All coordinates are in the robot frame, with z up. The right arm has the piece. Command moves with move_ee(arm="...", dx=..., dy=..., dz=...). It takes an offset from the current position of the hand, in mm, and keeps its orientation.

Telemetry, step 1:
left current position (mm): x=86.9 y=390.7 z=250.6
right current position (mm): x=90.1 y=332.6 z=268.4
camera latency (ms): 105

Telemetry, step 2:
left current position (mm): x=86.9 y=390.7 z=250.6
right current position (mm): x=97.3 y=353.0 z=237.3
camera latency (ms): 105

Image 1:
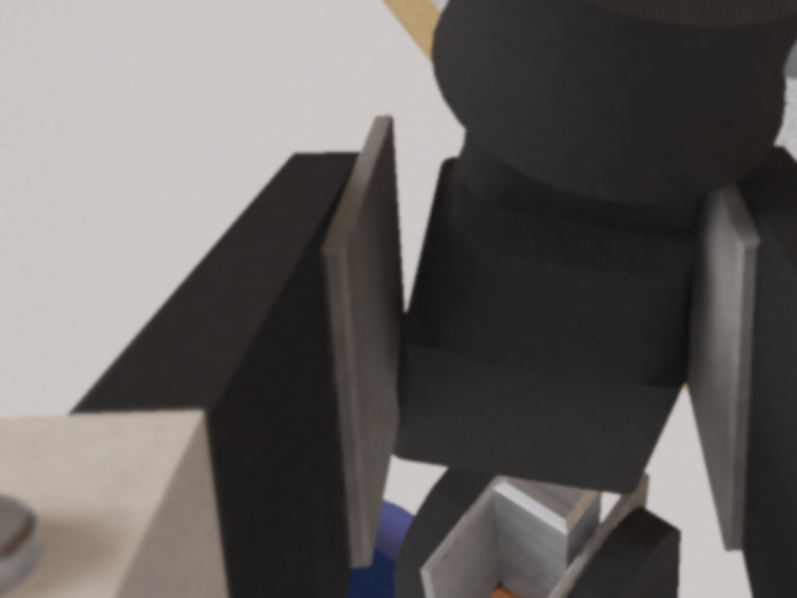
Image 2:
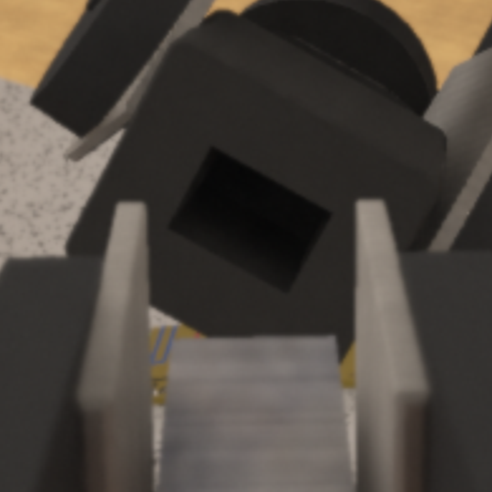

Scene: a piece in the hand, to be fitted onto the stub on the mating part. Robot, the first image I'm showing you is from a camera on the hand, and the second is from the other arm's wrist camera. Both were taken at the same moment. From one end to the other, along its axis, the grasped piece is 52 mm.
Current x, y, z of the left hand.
x=86.9 y=390.7 z=250.6
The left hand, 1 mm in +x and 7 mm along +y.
move_ee(arm="left", dx=1.0, dy=7.0, dz=0.0)
